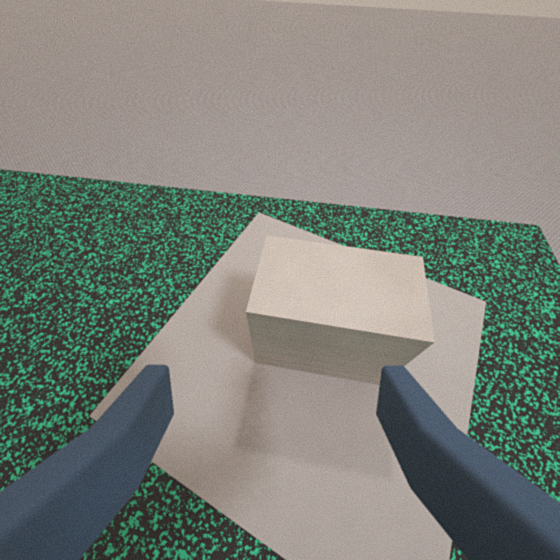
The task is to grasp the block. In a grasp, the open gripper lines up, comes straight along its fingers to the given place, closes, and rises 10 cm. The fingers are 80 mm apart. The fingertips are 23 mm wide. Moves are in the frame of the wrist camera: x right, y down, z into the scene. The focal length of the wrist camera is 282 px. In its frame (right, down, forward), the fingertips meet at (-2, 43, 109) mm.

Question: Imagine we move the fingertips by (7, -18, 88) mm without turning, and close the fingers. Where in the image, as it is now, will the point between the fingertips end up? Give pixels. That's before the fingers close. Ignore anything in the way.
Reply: (287, 316)

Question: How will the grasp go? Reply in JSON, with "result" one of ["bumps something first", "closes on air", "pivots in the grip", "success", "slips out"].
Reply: {"result": "bumps something first"}

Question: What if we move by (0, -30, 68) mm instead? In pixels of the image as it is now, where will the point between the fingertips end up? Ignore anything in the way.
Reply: (277, 301)

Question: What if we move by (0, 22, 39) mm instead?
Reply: (276, 403)

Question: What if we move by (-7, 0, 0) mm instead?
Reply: (257, 391)

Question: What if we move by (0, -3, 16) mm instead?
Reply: (276, 370)
